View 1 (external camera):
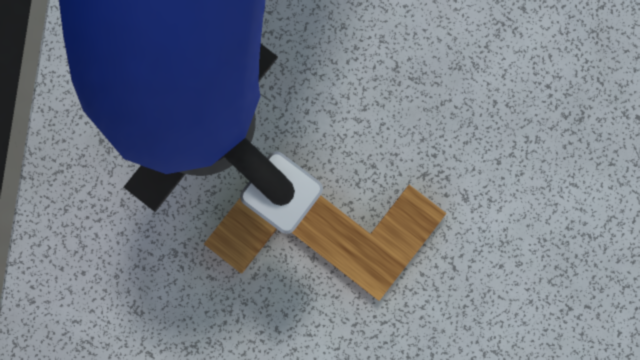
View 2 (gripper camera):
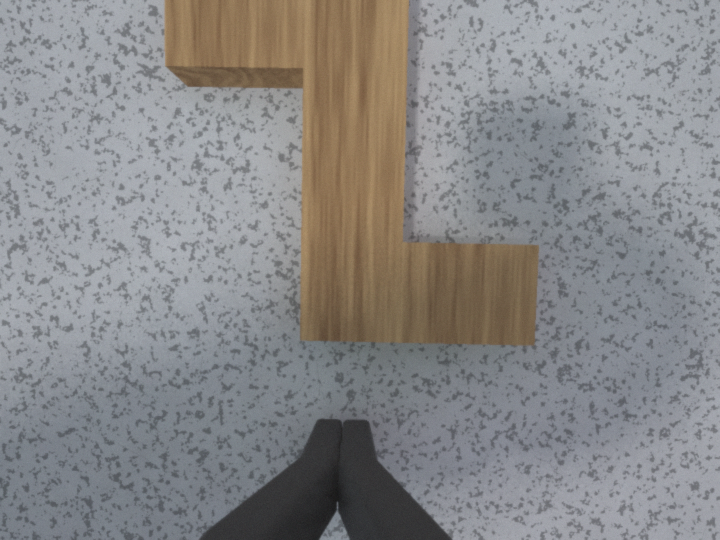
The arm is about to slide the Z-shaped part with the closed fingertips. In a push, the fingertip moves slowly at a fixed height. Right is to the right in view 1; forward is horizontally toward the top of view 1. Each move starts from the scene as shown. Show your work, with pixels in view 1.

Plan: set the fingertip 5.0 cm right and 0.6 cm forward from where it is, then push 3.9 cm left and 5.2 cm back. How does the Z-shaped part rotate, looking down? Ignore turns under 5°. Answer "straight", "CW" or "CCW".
Center of mass: [325, 229]
Path: [294, 130] to [232, 210]
Looking along the push, its line passes 5.4 cm right of the center of mass.
Pushing on the right turns it counterclockwise.
Answer: CCW

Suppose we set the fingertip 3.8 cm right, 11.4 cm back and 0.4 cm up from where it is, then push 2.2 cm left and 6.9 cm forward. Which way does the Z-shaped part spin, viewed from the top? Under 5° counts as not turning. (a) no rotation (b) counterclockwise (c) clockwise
Center of mass: [325, 229]
Path: [274, 318] to [239, 209]
Looking along the push, its line passes 4.8 cm left of the center of mass.
Pushing on the left turns it clockwise.
Answer: c
